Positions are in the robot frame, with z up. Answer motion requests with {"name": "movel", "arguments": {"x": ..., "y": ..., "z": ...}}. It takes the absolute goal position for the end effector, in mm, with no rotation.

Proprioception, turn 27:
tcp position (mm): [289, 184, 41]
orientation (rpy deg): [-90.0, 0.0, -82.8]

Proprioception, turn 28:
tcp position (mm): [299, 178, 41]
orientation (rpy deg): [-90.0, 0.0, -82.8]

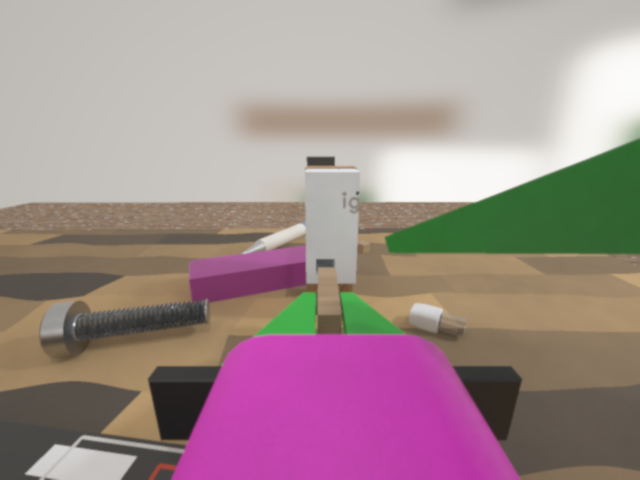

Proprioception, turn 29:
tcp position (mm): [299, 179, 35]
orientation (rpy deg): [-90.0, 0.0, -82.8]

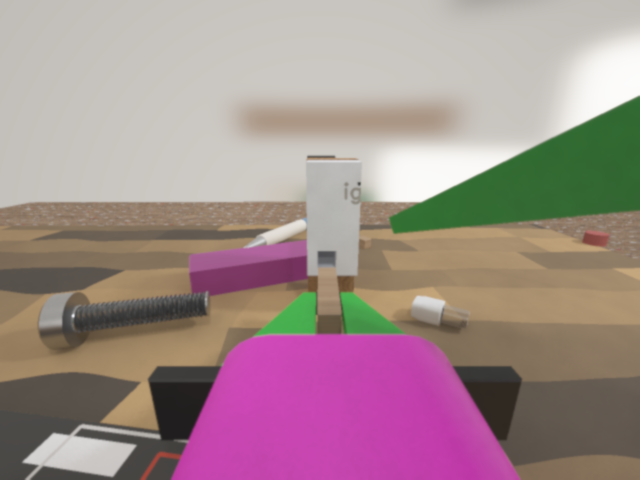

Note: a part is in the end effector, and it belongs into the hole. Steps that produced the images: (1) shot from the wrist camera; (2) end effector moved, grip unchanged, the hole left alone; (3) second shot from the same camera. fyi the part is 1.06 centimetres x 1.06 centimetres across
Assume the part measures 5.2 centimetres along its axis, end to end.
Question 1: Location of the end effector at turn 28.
[299, 178, 41]

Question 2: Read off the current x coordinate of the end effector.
299 mm
